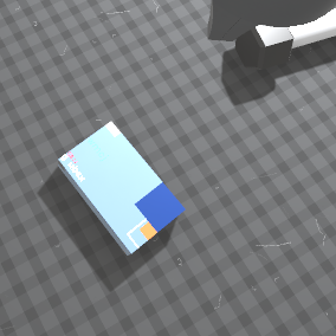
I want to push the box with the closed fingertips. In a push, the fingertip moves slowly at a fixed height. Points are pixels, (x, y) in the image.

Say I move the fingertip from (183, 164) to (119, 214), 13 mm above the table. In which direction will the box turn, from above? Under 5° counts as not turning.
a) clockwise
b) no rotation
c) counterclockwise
a
